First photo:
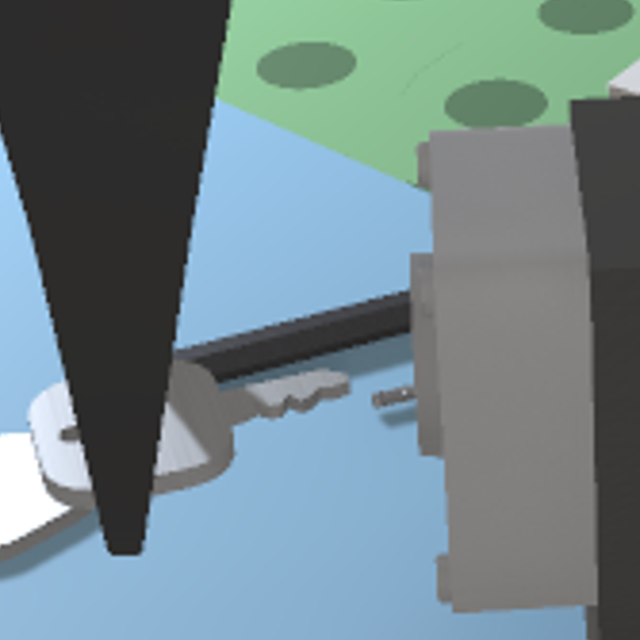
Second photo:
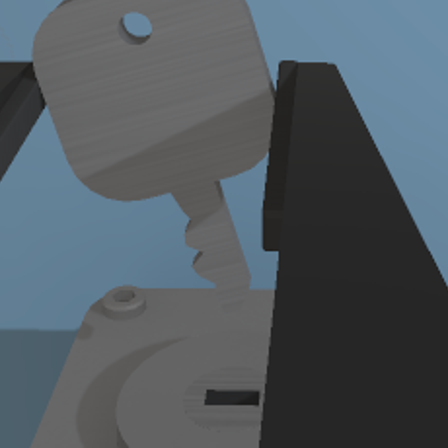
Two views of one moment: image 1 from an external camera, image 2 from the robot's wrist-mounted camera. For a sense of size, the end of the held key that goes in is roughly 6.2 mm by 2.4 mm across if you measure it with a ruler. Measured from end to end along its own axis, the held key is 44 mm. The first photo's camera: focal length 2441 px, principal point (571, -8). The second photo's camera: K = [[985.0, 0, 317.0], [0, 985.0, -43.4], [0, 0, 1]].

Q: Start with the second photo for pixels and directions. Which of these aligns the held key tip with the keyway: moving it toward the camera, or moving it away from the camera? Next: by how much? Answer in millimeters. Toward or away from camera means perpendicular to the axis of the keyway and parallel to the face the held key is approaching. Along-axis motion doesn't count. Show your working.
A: The second photo: tip at (233, 307), keyway at (232, 397)
The first photo: tip at (348, 383), keyway at (415, 354)
Let g be the gap along the axis, d the offset away from the second photo's camera, and s the offset to the right in the second photo
s ≈ 0.4 mm
In the second photo it looks 10.4 mm out along the axis: 0.8 g + 0.6 d = 10.4
In the first photo it looks 3.6 mm across the axis (down is positive): 0.87 d - 0.48 s = 3.6
Solving: g = 9.7 mm, d = 4.4 mm
=> Toward, 4.4 mm
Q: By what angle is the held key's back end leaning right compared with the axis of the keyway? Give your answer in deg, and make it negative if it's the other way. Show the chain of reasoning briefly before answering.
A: Tip at (233, 307)
30 mm back along its center line: (160, 93)
If it were straight, that would be at (229, 84)
The difference has a component of 69.4 px left
At about 8.38 px/mm, that's 69.4 / 8.38 = 8.3 mm
Its back end leans asin(8.3 / 30) = 16° that way, so its tip points right
=> -16
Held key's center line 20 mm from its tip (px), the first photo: (210, 414)
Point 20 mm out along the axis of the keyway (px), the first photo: (274, 362)
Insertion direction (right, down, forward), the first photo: [1.00, -0.05, 0.05]
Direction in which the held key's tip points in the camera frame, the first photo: [0.94, -0.17, 0.29]
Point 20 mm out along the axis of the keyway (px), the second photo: (229, 252)
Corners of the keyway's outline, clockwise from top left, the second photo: (206, 389), (260, 390), (258, 406), (203, 405)
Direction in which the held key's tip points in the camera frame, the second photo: [0.27, 0.94, 0.22]
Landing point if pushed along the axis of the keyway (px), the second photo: (235, 375)
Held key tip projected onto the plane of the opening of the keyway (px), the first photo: (417, 379)
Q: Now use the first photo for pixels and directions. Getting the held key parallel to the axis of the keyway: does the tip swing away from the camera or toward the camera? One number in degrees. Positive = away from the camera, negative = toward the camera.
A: -13
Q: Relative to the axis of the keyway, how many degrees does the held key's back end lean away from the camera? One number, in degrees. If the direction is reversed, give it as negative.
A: -13
